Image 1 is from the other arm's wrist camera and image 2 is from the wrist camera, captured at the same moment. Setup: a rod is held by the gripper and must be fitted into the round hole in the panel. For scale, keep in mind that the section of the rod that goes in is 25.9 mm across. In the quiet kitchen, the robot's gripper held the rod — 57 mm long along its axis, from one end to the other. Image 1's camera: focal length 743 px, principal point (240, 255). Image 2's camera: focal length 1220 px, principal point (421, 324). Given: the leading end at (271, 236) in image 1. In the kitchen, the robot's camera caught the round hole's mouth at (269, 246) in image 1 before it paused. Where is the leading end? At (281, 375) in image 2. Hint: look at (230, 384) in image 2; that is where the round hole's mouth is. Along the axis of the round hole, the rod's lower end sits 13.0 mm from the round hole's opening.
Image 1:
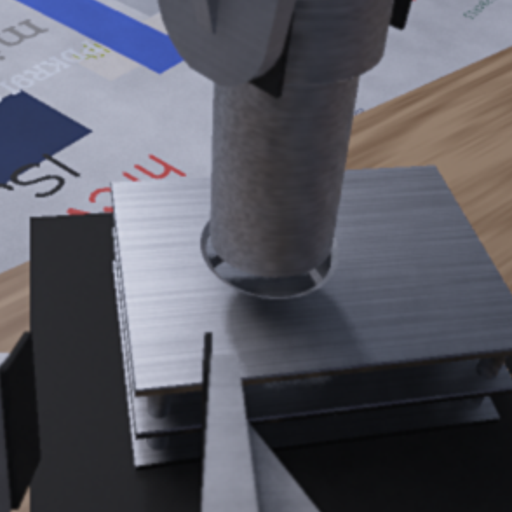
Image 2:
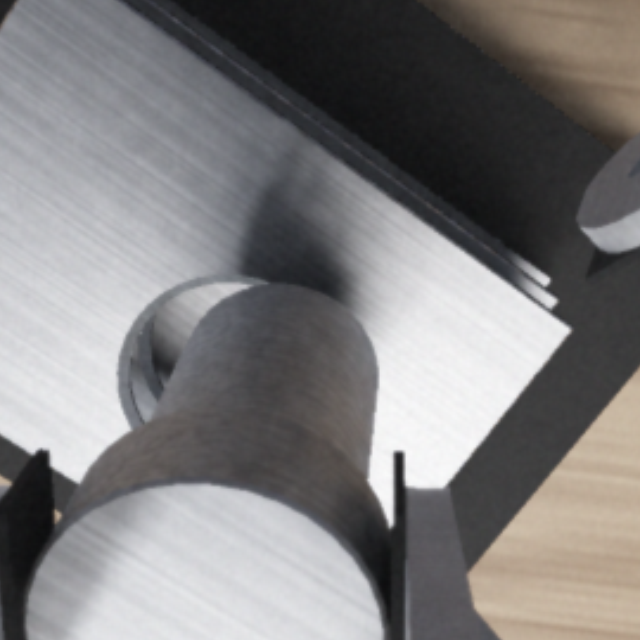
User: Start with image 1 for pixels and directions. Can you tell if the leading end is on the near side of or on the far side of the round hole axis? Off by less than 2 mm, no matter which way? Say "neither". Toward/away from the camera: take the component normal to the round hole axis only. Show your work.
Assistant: Image 1: leading end at (271, 236), round hole at (269, 246)
Image 2: leading end at (281, 375), round hole at (230, 384)
Let g be the gap along the axis, d the offset away from image 1's camera, and s the offset to the right in image 1
s ≈ -0.1 mm
In image 1 it looks 2.1 mm out along the axis: 0.72 g + 0.69 d = 2.1
In image 2 it looks 5.9 mm across the axis (right is positive): -0.55 d - 0.83 s = 5.9
Solving: g = 13.1 mm, d = -10.6 mm
So: Near side
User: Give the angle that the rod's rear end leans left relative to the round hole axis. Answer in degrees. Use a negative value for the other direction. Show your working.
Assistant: Leading end at (271, 236)
30 mm back along its center line: (283, 108)
If it were straight, that would be at (291, 116)
The difference has a component of 9.5 px left
At about 5.47 px/mm, that's 9.5 / 5.47 = 1.7 mm
Its rear end leans asin(1.7 / 30) = 3° that way, so its leading end points right
So: 3
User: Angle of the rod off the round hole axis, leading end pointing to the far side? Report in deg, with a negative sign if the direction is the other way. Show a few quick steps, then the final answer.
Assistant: Leading end at (271, 236)
30 mm back along its center line: (283, 108)
If it were straight, that would be at (291, 116)
The difference has a component of 7.1 px to the far side
At about 3.09 px/mm, that's 7.1 / 3.09 = 2.3 mm
Its rear end leans asin(2.3 / 30) = 4° that way, so its leading end points to the near side
So: -4
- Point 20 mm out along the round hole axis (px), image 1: (281, 179)
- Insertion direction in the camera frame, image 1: [-0.09, 0.70, 0.70]
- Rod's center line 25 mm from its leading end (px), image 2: (255, 466)
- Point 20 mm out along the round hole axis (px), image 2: (209, 436)
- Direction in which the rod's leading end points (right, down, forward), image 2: [0.01, -0.37, 0.93]
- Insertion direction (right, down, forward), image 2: [-0.02, -0.29, 0.96]
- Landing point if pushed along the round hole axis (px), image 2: (290, 345)
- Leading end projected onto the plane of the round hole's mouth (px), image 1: (264, 278)
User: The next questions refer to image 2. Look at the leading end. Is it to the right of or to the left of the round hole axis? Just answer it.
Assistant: Right
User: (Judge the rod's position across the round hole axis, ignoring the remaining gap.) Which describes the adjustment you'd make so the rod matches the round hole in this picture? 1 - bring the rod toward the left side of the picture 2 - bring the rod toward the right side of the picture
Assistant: 1
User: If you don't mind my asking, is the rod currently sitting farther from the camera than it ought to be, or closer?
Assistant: closer
